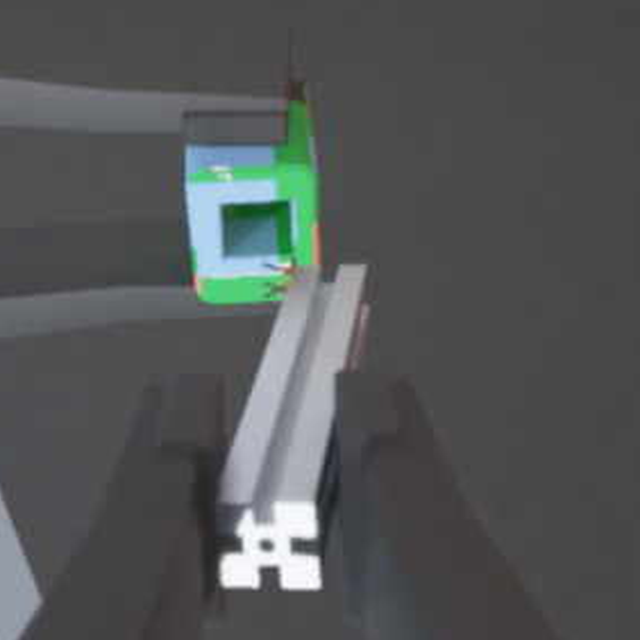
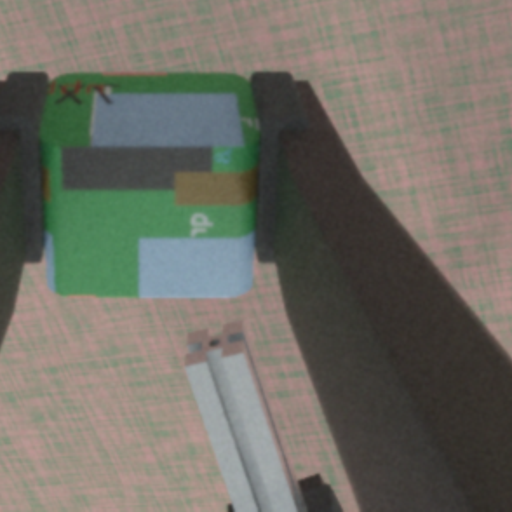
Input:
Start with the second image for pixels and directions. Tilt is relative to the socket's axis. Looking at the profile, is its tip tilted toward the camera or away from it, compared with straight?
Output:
away

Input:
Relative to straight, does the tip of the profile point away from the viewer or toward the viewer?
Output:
away

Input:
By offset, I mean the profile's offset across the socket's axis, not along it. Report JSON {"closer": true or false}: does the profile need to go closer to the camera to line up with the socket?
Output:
{"closer": true}

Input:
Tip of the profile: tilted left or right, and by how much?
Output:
Left by 19°

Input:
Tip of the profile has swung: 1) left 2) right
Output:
1

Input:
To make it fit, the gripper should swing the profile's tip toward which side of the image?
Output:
Right

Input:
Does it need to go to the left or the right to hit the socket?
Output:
left

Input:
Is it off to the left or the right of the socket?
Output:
right

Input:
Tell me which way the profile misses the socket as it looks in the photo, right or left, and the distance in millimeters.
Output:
Right, 9 millimeters
